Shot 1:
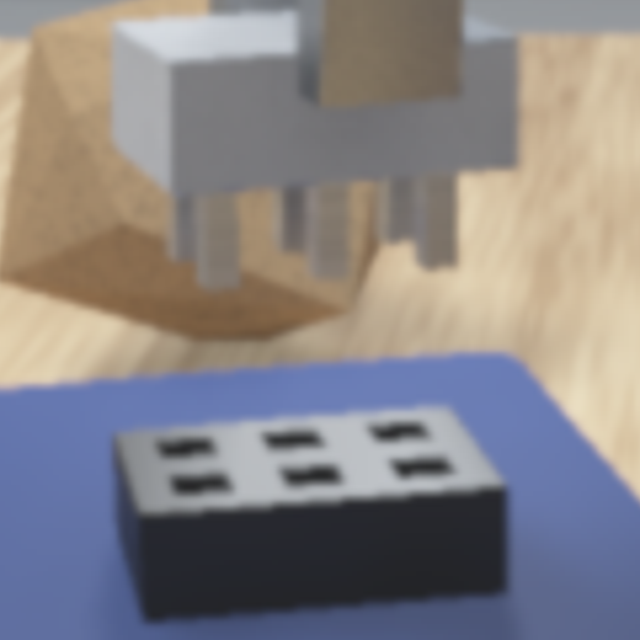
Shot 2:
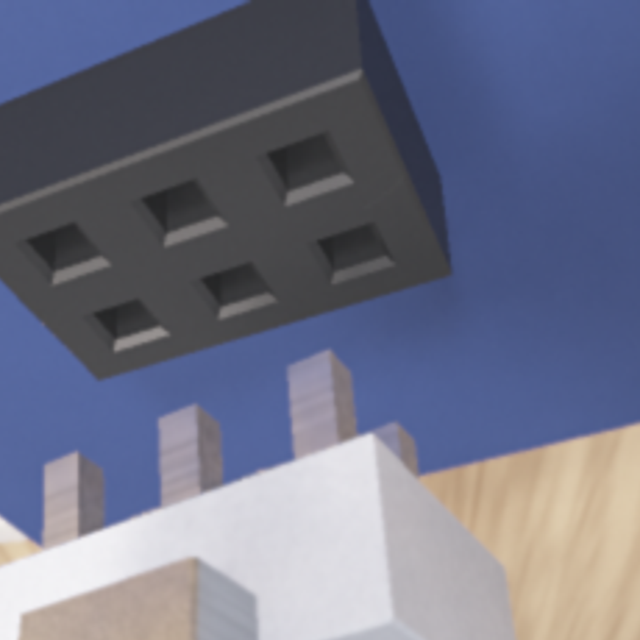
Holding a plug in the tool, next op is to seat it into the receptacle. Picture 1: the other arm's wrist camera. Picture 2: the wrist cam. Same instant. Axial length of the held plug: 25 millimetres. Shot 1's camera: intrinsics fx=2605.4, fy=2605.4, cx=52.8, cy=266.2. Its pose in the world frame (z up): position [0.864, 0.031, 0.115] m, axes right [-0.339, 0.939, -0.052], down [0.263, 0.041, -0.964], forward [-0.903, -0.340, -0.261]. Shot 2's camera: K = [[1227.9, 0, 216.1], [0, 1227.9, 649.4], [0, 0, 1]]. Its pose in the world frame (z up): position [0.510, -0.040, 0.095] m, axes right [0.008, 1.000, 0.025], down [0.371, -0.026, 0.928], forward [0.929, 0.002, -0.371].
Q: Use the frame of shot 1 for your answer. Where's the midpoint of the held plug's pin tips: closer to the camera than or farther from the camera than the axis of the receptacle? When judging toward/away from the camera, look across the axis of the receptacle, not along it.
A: Farther
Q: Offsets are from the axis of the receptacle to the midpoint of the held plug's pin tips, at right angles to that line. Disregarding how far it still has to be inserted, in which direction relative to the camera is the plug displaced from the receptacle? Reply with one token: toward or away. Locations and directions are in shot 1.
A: away
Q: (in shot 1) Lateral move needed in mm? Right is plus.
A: -1.5 mm
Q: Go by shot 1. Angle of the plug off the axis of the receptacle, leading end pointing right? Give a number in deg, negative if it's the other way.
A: -1
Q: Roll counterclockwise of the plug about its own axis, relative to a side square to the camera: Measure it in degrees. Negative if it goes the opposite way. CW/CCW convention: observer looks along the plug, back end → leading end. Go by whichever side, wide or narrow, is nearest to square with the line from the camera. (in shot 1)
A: 18
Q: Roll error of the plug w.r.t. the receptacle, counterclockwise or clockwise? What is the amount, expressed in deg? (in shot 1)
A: 8 degrees counterclockwise
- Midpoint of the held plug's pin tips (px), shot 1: [310, 261]
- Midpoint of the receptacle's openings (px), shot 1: [302, 457]
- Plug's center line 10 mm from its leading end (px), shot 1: [310, 170]
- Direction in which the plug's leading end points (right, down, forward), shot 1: [0.03, 0.97, 0.25]
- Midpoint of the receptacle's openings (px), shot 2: [208, 254]
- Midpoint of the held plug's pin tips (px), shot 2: [228, 452]
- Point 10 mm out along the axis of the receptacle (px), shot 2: [210, 344]
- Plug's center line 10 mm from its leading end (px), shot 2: [234, 557]
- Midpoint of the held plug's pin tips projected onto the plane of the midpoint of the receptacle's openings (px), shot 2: [221, 246]
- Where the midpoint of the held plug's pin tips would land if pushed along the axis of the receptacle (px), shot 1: [315, 454]
